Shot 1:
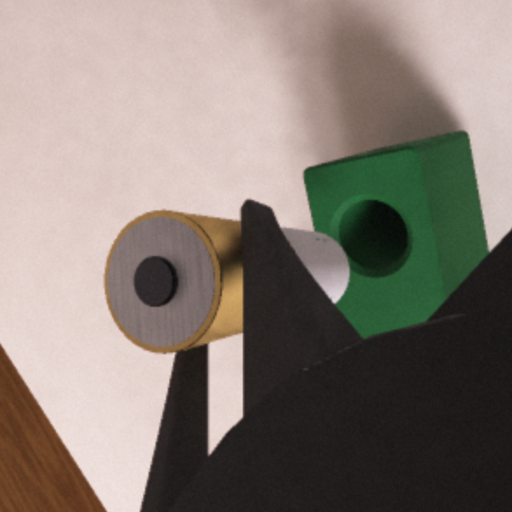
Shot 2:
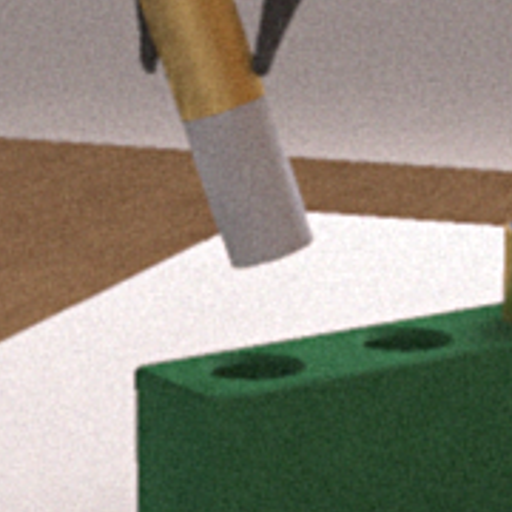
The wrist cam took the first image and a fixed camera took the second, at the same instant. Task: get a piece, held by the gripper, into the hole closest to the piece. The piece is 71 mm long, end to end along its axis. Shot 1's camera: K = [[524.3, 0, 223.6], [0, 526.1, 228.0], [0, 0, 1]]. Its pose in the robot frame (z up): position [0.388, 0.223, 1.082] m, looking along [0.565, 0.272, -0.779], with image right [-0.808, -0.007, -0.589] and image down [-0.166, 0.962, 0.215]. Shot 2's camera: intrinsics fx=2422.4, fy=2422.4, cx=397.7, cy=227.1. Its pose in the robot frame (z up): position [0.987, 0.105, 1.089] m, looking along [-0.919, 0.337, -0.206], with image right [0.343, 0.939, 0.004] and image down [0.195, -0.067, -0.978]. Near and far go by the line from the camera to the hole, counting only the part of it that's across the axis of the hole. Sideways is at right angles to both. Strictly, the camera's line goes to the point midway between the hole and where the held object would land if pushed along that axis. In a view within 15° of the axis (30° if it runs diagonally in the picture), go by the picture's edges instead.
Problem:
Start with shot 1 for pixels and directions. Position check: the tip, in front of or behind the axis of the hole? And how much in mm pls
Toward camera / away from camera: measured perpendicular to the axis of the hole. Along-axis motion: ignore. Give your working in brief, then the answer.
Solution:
Shot 1: tip at (310, 271), hole at (369, 236)
Shot 2: tip at (273, 254), hole at (253, 366)
Let g be the gap along the axis, d the offset away from shot 1's camera, and s the offset downward in shot 1
s ≈ -0.4 mm
In shot 1 it looks 17.7 mm out along the axis: 0.43 g + 0.9 d = 17.7
In shot 2 it looks 26.6 mm out along the axis: 0.97 g - 0.14 d + 0.22 s = 26.6
Solving: g = 28.4 mm, d = 6.1 mm
=> 6.1 mm behind

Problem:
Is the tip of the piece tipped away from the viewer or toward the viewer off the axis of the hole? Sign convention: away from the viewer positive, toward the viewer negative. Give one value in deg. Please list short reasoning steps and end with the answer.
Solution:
Tip at (310, 271)
50 mm back along its center line: (221, 277)
If it were straight, that would be at (189, 344)
The difference has a component of 53.0 px toward the viewer
At about 3.89 px/mm, that's 53.0 / 3.89 = 13.6 mm
Its back end leans asin(13.6 / 50) = 16° that way, so its tip points away from the viewer
=> +16

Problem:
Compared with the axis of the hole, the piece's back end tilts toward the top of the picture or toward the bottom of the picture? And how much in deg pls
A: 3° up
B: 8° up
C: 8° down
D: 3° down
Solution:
B
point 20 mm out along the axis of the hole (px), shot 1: (341, 253)
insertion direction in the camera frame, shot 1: [0.59, -0.22, 0.78]
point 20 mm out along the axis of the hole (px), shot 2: (253, 286)
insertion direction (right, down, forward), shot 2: [0.00, 0.98, 0.21]
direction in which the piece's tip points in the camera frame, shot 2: [0.30, 0.93, 0.18]
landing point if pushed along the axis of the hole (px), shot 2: (274, 370)
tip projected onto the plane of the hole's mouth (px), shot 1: (353, 245)
